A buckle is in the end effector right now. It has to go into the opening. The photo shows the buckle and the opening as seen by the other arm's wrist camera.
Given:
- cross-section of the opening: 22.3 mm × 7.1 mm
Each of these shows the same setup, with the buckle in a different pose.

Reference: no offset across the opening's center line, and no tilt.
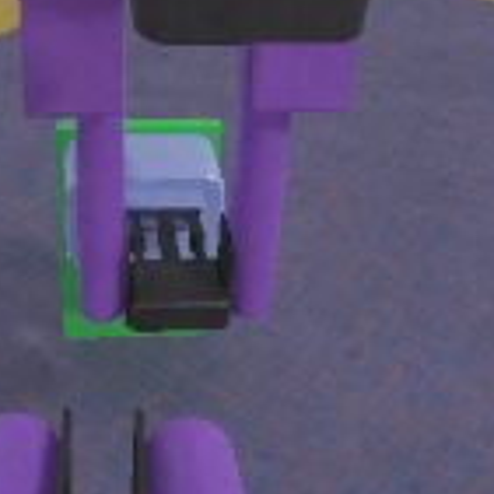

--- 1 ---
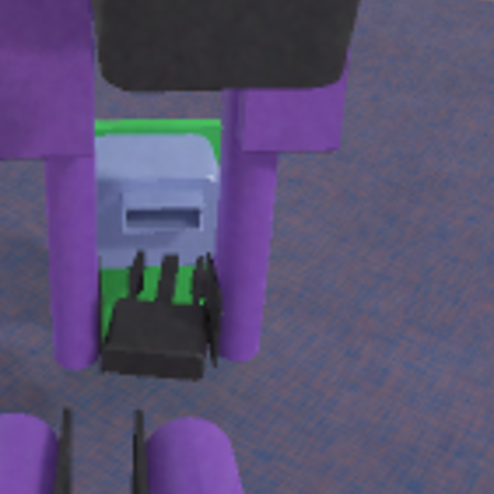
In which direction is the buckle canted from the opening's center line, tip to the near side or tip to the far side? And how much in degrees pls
3 degrees to the far side

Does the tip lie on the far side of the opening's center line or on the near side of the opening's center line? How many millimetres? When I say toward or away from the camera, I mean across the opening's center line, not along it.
5.4 mm to the far side

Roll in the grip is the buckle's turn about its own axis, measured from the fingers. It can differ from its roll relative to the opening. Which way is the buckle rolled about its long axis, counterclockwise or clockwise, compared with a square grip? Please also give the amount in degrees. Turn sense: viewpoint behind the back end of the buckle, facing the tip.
0 degrees
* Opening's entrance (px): [163, 219]
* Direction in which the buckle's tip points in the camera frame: [0.15, -0.57, 0.81]
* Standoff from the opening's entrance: 15.1 mm

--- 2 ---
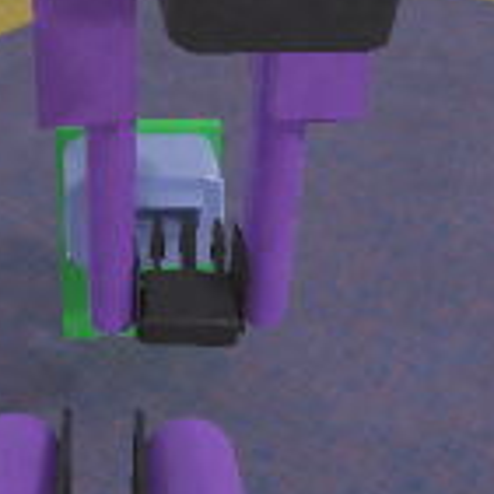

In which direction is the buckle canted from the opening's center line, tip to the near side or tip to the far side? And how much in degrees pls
3 degrees to the near side

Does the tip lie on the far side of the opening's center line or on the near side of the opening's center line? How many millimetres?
1.4 mm to the far side

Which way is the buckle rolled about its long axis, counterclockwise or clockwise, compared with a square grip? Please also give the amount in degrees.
0 degrees
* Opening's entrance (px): [163, 219]
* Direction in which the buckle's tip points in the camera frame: [0.05, -0.64, 0.76]
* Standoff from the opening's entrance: 4.8 mm
